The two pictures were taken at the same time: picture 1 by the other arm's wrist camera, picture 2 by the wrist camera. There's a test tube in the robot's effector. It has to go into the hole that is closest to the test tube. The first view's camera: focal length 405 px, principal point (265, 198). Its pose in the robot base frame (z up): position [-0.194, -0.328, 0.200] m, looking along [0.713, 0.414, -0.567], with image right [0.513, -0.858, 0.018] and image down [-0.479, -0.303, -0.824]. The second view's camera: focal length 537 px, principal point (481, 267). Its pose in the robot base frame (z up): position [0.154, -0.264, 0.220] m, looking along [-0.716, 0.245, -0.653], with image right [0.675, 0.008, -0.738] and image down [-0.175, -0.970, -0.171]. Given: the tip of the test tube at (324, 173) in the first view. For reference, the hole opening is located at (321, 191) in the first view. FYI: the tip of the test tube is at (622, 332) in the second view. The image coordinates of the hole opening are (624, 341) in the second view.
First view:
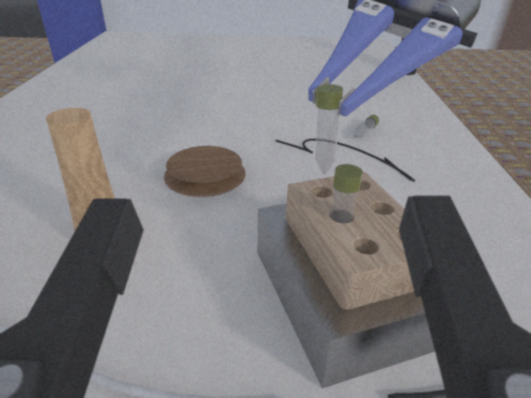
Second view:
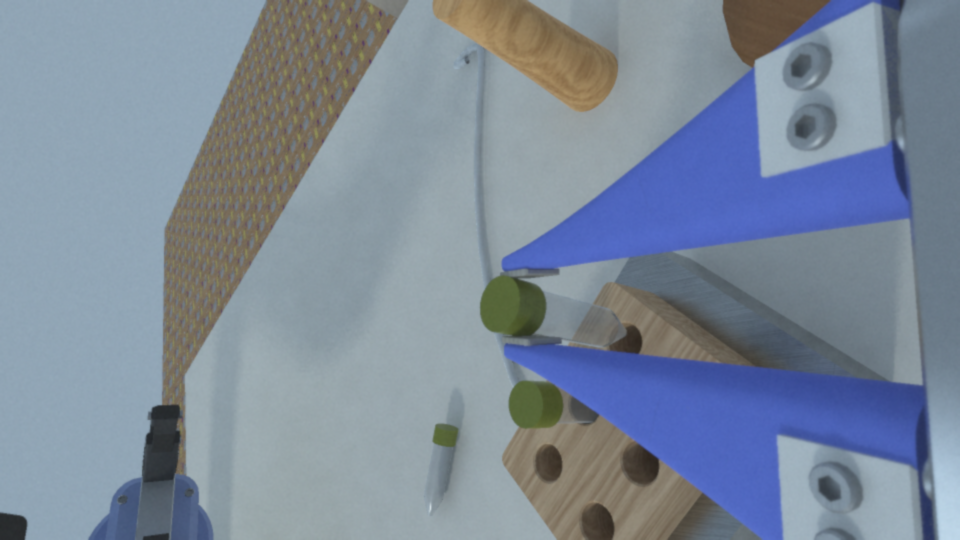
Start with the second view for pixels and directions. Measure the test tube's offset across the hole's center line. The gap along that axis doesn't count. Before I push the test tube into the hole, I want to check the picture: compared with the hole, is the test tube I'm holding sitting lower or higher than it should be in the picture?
higher
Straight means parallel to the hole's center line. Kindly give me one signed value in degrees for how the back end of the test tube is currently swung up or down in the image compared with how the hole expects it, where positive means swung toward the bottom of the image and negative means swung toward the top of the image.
-2°
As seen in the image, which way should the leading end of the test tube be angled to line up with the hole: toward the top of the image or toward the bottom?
top
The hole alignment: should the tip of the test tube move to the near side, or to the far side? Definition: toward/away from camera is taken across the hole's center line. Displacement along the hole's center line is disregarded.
far side
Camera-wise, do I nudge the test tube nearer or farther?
farther
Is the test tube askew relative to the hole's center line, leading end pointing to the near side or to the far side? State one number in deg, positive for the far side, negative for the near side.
-1
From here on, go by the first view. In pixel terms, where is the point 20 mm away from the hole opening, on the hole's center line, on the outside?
(324, 167)
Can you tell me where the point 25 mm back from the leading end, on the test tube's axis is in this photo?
(326, 141)
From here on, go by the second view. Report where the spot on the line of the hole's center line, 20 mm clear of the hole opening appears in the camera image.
(592, 337)
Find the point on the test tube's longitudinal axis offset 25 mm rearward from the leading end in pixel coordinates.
(579, 322)
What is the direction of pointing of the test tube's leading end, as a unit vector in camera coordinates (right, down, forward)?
[0.74, 0.21, 0.63]
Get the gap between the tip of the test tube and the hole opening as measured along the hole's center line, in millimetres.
11
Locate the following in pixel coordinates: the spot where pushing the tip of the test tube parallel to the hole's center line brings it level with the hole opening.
(639, 335)
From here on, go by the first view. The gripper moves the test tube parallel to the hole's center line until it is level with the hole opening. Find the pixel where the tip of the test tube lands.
(322, 186)
